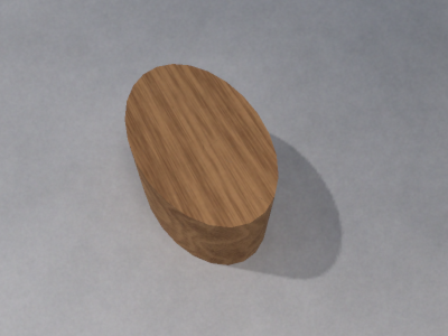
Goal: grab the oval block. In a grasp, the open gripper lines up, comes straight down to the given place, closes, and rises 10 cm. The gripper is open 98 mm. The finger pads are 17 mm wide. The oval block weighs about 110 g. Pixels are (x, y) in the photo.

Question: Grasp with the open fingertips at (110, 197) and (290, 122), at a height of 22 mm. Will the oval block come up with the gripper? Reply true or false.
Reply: true
